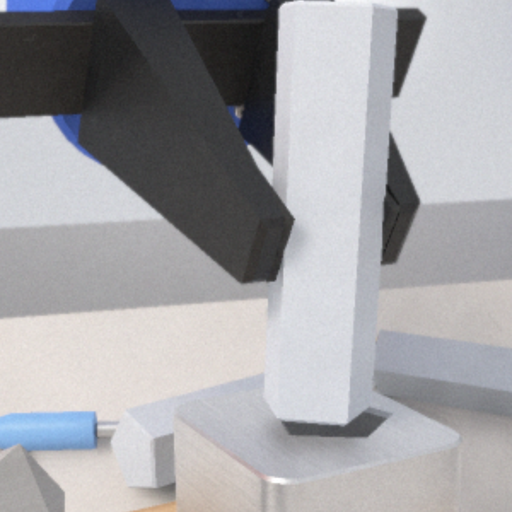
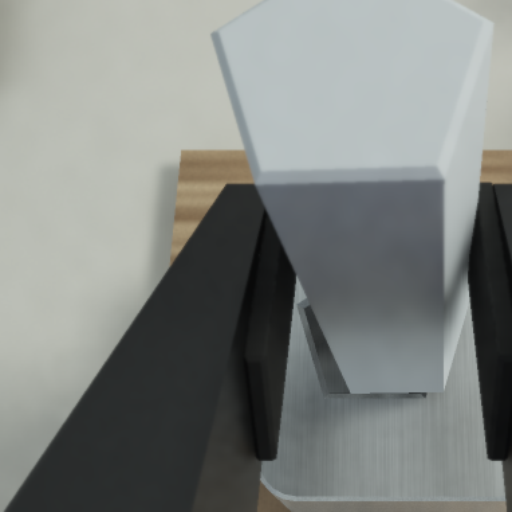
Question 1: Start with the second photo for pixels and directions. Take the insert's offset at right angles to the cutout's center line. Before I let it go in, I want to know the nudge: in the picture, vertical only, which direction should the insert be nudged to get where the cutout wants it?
Up
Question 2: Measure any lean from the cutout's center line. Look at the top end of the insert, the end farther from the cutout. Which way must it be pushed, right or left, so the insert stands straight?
Right
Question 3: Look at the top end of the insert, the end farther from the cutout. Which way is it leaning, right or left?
Left
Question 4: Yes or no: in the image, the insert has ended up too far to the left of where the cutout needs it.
No
